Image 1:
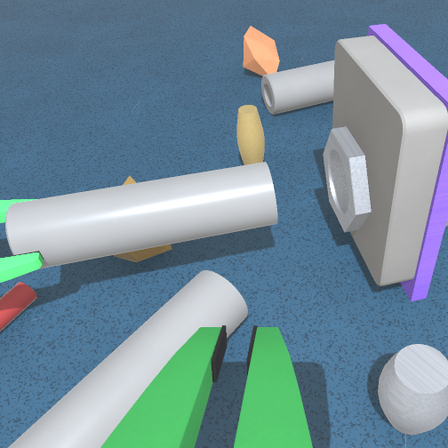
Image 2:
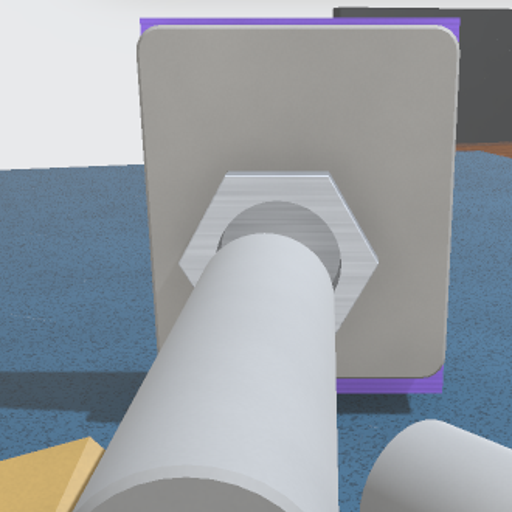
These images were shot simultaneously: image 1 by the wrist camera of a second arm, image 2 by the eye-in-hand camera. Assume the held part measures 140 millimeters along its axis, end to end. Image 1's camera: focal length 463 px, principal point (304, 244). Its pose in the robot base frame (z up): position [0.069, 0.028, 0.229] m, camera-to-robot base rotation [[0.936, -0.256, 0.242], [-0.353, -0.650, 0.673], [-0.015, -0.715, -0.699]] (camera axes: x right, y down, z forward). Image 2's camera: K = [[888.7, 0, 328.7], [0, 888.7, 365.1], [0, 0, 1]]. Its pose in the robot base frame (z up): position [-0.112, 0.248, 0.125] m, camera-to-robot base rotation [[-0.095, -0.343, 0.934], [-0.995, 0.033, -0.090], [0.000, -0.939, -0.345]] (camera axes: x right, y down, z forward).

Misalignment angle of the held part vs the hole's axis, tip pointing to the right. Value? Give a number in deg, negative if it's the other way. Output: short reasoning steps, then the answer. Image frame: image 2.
Tip at (266, 300)
50 mm back along its center line: (251, 362)
If it were straight, that would be at (251, 362)
The difference has a component of 0.2 px to the right
At about 4.48 px/mm, that's 0.2 / 4.48 = 0.0 mm
Its rear end leans asin(0.0 / 50) = 0° that way
=> 0
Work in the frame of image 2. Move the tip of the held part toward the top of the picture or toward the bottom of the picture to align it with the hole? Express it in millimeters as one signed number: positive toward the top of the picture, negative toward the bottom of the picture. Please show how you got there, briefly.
Tip at (266, 300), hole at (278, 263)
Gap along the axis ≈ 42.1 mm
Pushed straight in, it lands at (275, 264)
Its miss has a component of 0.4 px toward the bottom of the picture
Scale that way ≈ 3.05 px/mm
Offset = 0.4 / 3.05 = 0.1 mm
=> 0.1
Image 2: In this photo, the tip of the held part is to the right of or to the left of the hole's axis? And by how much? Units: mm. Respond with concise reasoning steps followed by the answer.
Tip at (266, 300), hole at (278, 263)
Gap along the axis ≈ 42.1 mm
Pushed straight in, it lands at (275, 264)
Its miss has a component of 3.5 px to the left
Scale that way ≈ 3.12 px/mm
Offset = 3.5 / 3.12 = 1.1 mm
=> left, 1.1 mm
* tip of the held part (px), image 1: (270, 193)
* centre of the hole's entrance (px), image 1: (337, 182)
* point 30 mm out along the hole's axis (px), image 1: (290, 190)
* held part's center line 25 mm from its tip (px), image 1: (229, 200)
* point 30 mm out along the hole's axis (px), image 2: (272, 288)
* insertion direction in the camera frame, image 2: [0.00, -0.34, 0.94]
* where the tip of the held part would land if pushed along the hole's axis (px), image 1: (337, 181)
